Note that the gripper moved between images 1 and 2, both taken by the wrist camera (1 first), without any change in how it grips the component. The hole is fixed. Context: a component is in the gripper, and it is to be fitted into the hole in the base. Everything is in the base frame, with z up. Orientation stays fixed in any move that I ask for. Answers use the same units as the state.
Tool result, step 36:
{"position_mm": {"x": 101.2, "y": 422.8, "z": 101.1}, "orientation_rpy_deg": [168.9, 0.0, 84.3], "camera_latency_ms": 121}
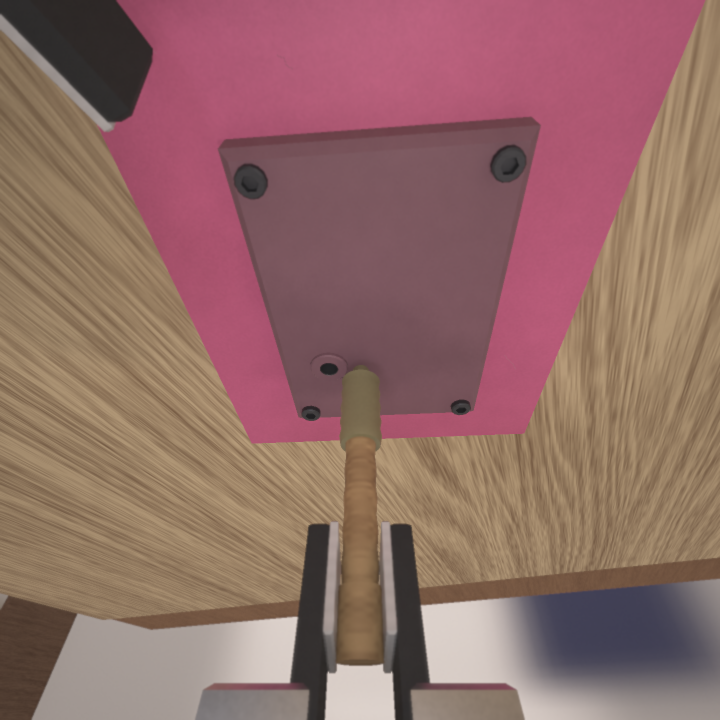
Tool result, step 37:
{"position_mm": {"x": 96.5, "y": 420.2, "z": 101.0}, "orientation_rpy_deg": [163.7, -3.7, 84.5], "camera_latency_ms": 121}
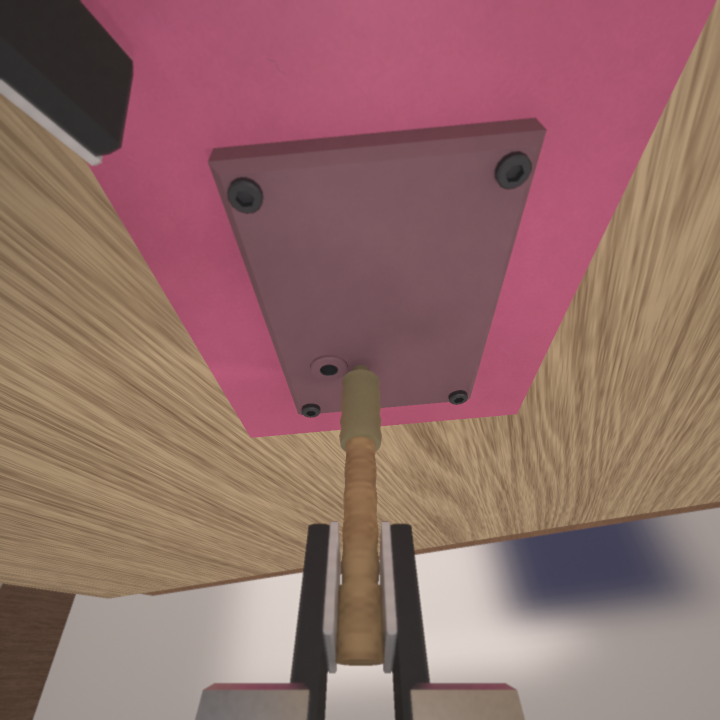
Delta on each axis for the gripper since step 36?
{"x": -4.7, "y": -2.6, "z": -0.1}
